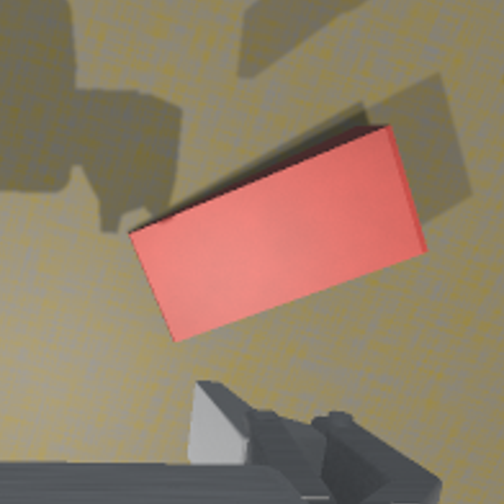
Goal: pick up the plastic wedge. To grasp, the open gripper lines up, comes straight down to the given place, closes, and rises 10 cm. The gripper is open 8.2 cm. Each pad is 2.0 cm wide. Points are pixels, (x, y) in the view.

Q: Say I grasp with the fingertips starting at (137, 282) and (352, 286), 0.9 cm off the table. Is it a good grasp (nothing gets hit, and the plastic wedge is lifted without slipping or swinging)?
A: No.
